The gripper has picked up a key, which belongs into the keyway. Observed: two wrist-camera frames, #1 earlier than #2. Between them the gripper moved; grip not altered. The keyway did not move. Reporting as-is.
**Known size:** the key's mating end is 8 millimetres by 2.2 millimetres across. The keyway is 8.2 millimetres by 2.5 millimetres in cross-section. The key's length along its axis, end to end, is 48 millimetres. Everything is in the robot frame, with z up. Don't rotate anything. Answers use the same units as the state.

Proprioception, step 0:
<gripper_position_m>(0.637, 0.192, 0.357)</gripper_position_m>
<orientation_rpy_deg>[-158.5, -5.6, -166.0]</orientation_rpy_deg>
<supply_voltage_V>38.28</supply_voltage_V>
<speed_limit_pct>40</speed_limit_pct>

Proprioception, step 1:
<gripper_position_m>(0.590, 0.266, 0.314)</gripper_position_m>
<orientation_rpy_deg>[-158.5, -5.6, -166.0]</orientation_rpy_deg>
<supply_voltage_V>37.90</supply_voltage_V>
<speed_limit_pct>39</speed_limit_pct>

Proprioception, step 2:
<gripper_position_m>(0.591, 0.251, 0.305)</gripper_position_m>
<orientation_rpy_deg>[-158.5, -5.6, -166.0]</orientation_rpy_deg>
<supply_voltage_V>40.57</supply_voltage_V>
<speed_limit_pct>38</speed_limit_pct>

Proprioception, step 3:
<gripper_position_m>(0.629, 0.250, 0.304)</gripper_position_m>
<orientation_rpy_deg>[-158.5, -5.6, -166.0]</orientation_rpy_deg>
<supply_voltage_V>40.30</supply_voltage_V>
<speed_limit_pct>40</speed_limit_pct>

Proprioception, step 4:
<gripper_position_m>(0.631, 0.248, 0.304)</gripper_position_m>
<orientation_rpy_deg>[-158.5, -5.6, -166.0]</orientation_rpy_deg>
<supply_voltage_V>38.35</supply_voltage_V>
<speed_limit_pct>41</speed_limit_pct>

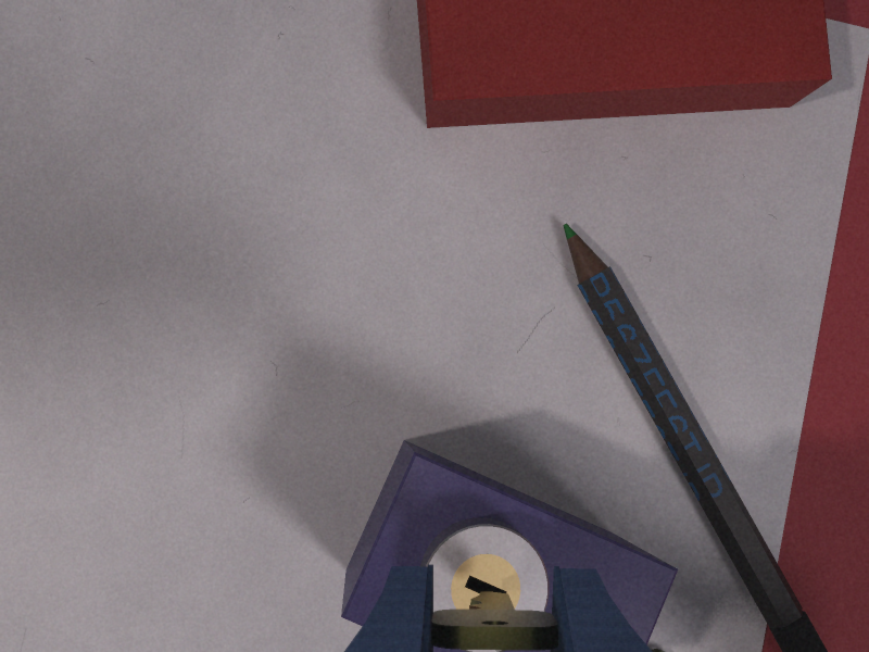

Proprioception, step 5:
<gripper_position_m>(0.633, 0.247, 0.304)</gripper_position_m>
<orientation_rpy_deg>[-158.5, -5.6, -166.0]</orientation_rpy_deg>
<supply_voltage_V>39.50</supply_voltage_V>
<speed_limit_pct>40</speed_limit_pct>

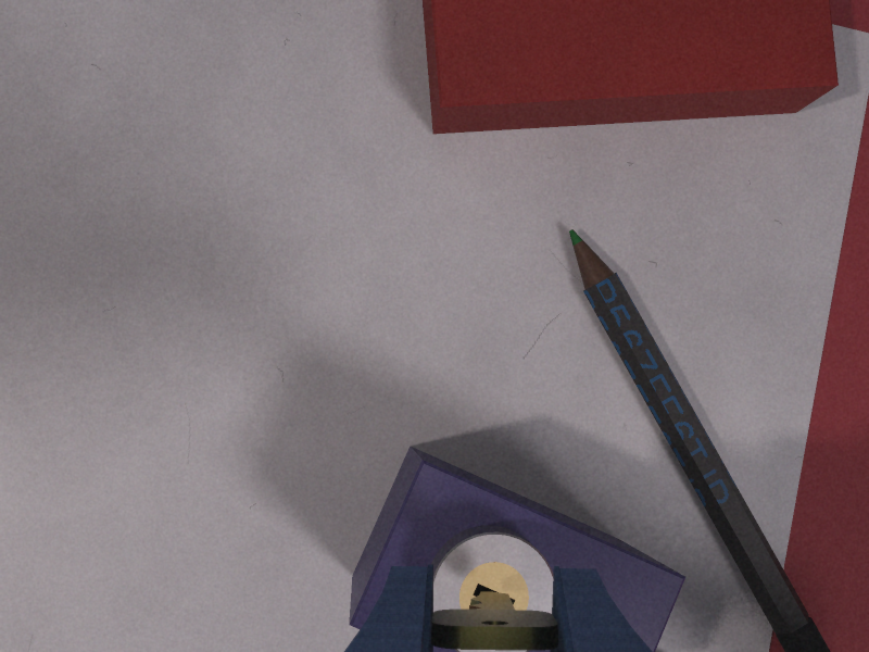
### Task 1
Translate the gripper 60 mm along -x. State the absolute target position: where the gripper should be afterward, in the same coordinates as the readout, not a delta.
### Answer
(0.573, 0.247, 0.304)
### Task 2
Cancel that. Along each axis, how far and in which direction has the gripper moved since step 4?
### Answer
(0.002, -0.001, 0.000)
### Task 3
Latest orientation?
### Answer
[-158.5, -5.6, -166.0]
